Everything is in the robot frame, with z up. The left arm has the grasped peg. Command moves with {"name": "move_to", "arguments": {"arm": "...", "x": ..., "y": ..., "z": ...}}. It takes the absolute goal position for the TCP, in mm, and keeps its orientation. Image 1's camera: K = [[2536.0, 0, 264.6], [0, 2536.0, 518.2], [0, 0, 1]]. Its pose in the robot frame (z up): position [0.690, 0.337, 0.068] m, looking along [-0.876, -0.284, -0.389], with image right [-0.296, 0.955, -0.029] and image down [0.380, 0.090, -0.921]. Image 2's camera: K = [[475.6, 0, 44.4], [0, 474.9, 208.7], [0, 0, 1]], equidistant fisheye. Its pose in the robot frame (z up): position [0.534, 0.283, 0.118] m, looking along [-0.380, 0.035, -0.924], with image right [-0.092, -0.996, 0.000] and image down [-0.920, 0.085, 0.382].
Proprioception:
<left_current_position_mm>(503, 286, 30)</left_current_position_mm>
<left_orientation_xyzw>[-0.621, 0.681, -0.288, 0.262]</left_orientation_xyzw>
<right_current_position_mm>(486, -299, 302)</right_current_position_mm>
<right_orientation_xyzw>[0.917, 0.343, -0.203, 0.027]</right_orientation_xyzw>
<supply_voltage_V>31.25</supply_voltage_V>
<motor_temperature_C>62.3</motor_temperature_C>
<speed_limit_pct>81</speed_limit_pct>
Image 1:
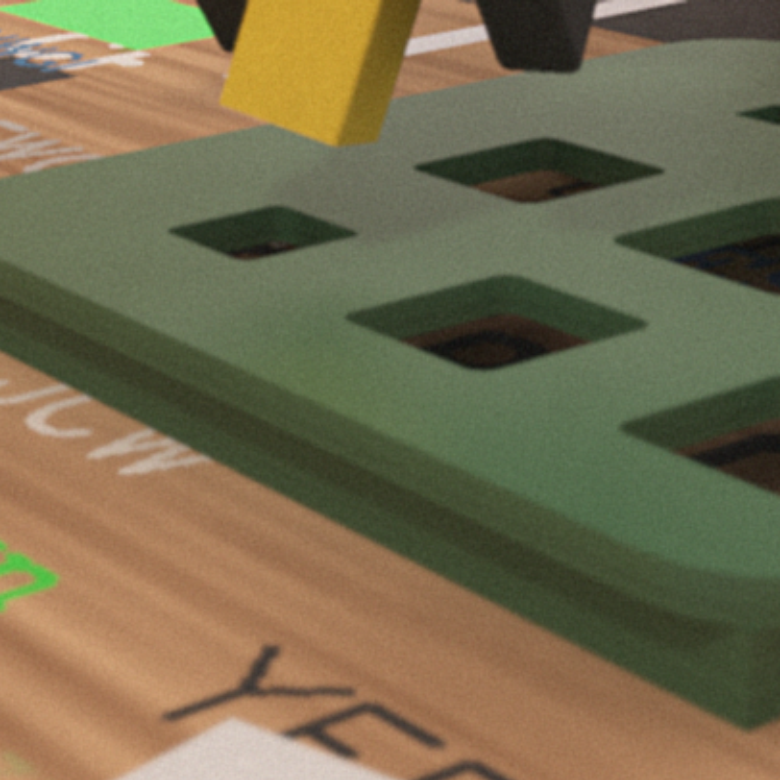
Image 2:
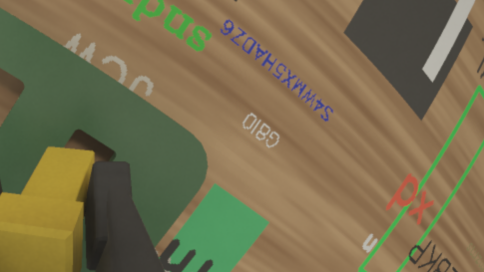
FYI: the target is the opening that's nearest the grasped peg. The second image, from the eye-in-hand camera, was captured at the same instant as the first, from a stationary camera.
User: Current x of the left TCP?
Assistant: 503
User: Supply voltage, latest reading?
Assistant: 31.25 V
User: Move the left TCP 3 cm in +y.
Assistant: {"name": "move_to", "arguments": {"arm": "left", "x": 503, "y": 316, "z": 30}}
